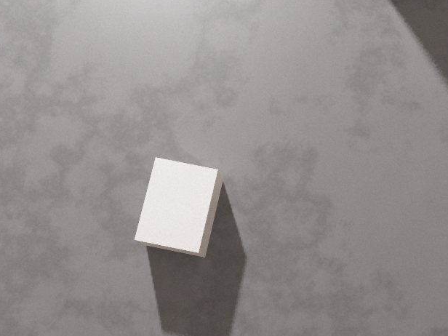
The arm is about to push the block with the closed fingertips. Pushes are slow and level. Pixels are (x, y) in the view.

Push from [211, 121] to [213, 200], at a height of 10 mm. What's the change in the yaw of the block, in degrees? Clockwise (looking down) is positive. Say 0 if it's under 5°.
37

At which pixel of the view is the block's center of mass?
[180, 208]

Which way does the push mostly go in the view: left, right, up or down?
down
